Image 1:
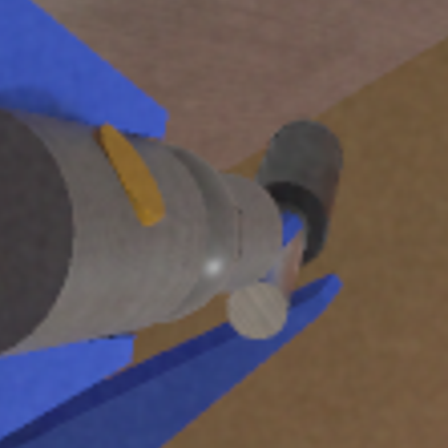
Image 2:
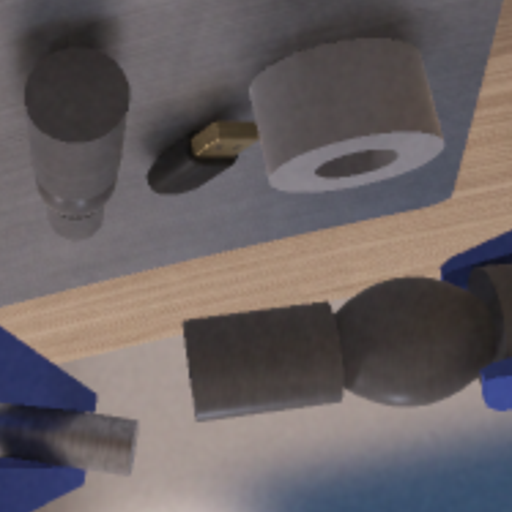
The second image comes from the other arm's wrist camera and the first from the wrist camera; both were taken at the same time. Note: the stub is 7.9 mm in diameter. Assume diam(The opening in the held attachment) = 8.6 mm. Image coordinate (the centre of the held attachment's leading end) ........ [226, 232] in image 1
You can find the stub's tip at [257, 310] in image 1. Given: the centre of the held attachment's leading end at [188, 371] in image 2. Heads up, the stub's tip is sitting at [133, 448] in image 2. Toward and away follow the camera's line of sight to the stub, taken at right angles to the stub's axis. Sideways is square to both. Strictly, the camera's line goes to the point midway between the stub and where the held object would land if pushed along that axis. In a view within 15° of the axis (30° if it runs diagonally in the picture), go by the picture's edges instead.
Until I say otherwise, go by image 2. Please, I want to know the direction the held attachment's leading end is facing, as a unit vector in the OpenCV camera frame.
[-0.99, 0.14, -0.09]
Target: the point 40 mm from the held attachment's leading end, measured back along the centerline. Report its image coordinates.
[463, 335]
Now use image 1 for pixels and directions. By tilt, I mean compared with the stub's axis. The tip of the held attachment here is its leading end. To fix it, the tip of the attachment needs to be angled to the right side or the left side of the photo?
It needs to be angled to the left side.
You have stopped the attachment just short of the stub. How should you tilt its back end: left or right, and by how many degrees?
Right, 13°
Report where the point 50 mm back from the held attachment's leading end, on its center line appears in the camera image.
[88, 232]
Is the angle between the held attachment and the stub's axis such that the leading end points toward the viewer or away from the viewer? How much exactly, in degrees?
away, 11 degrees
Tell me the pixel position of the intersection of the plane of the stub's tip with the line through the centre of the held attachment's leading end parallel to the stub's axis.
[231, 221]
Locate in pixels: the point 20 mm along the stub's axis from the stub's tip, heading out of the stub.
[241, 363]
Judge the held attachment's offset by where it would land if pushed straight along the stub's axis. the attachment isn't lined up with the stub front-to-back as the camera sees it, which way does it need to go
back, away from the camera
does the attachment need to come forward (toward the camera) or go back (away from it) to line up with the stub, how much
back, 10.1 mm
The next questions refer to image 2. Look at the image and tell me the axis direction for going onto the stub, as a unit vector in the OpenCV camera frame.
[-0.99, -0.15, -0.07]
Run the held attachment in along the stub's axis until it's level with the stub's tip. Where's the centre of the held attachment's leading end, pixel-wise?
[149, 365]
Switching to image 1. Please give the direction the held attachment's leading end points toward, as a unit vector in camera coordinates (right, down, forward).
[0.10, 0.03, 0.99]
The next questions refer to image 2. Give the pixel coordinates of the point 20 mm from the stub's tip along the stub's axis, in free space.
[277, 470]
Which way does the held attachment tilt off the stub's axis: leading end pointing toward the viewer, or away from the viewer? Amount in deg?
toward, 1 degree
